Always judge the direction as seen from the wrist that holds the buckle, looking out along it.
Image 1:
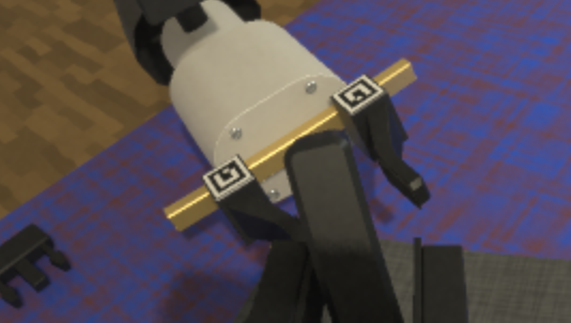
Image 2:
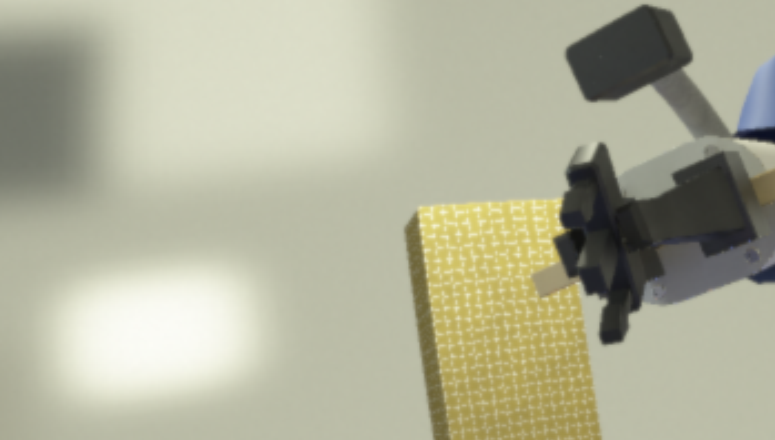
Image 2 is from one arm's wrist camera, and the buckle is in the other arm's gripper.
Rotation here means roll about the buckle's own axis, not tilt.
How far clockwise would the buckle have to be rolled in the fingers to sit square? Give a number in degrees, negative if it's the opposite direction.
15
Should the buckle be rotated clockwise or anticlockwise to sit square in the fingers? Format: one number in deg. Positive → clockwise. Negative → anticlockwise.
15
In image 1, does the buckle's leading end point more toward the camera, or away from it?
away
